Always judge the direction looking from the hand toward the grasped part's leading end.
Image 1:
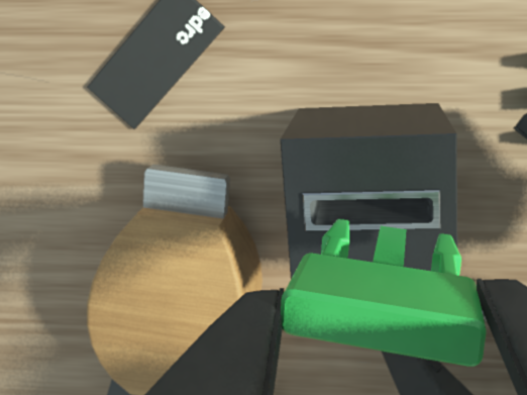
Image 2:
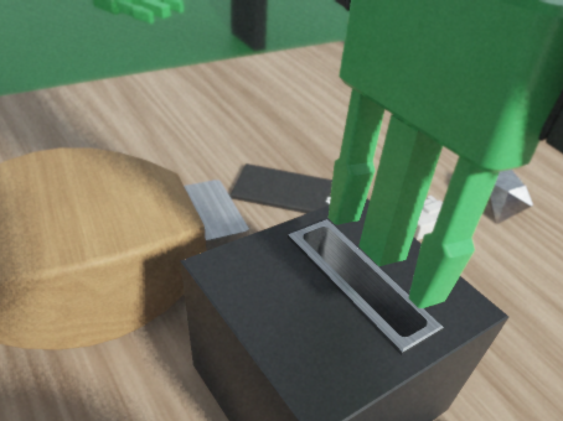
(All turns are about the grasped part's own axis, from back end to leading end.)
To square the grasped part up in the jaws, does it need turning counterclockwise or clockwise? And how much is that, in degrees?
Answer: Counterclockwise, 8 degrees
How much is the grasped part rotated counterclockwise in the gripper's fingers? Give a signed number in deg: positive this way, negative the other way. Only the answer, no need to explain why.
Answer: -8
